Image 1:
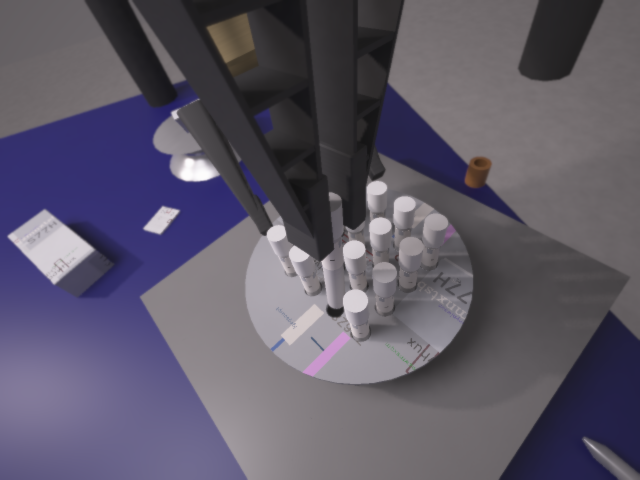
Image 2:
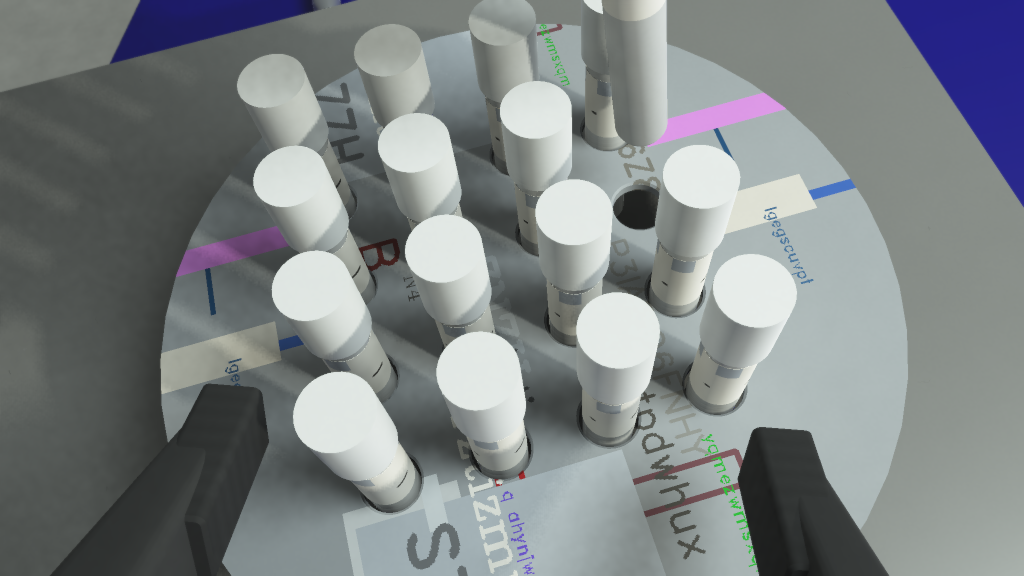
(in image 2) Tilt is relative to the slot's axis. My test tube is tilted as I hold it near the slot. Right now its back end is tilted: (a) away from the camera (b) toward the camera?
b
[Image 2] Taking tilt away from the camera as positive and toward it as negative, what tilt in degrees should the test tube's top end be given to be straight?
+4°
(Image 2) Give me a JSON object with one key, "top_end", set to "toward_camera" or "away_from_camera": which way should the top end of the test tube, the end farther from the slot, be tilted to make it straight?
{"top_end": "away_from_camera"}
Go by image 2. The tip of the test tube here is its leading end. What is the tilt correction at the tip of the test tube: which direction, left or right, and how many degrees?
Left, 5°
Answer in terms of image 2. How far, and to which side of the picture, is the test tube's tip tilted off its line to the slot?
5° to the right
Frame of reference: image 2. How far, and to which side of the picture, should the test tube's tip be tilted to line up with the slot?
5° to the left
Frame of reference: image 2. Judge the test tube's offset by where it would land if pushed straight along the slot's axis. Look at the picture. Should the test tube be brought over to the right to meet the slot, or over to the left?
right
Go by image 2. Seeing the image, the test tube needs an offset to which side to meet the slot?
The right
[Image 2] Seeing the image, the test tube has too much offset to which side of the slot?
The left
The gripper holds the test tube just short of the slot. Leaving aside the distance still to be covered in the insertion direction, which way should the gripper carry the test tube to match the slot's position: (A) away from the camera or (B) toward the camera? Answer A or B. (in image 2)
B
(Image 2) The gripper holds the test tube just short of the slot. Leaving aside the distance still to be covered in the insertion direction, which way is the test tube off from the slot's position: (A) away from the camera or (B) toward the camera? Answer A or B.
A
